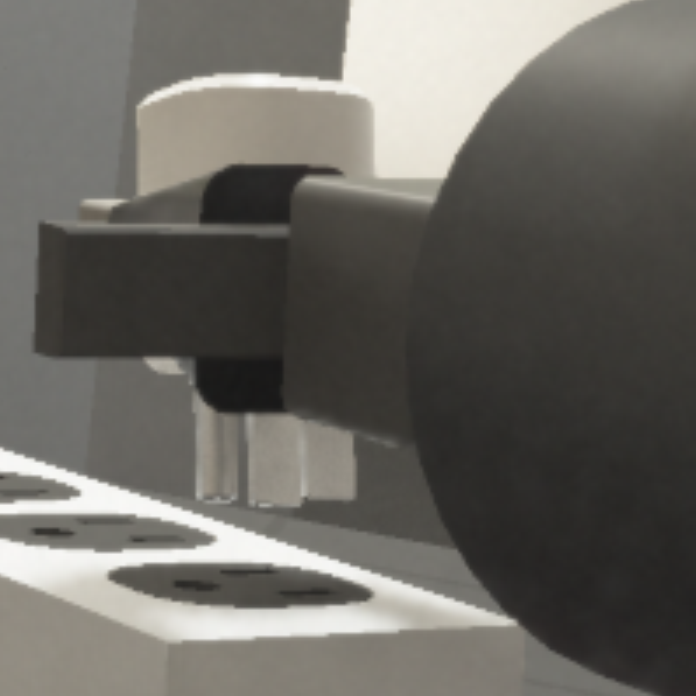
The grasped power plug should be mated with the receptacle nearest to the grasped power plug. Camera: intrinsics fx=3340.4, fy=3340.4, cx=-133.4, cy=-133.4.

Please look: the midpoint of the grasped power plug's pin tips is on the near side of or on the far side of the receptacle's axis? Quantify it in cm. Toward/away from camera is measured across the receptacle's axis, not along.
Hard to tell from this view: probably between 0.20 cm to the near side and 0.80 cm to the far side. A closer look or another angle would help.
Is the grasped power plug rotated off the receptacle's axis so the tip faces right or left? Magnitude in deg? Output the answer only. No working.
right, 3.8°
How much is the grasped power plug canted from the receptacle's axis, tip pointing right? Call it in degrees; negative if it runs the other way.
3.8
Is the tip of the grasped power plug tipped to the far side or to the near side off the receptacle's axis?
near side
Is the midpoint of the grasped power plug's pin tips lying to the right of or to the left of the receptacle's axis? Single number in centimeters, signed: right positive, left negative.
0.22
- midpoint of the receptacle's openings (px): [239, 583]
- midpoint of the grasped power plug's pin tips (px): [262, 502]
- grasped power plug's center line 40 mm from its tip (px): [255, 161]
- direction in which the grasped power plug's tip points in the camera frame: [-0.01, 0.97, -0.25]
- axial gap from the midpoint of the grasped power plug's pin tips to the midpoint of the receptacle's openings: 0.93 cm
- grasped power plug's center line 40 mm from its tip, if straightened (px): [277, 157]
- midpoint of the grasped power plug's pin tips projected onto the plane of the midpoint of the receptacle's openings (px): [258, 582]
